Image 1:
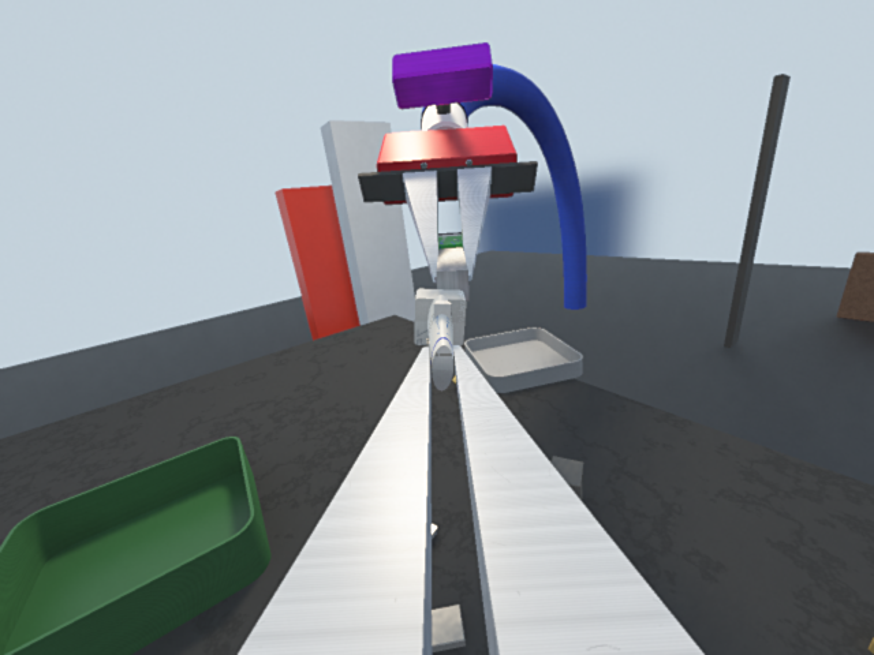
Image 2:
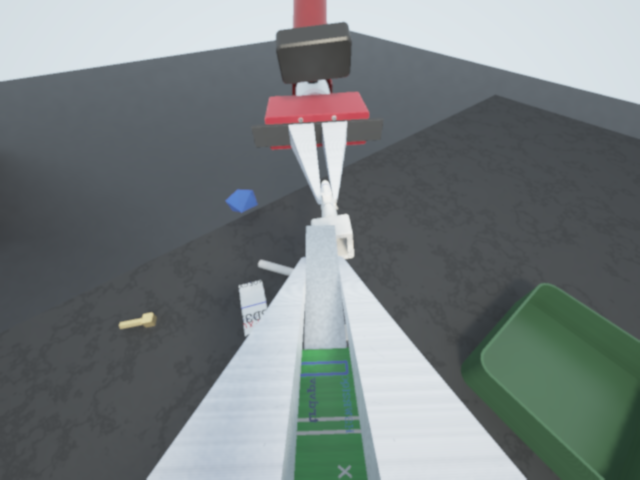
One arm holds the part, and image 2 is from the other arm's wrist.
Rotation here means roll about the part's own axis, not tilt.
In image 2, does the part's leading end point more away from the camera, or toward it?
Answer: Toward
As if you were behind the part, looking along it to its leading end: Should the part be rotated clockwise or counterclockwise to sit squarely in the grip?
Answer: Counterclockwise
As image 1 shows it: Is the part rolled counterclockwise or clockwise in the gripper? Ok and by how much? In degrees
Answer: Clockwise, 6 deg
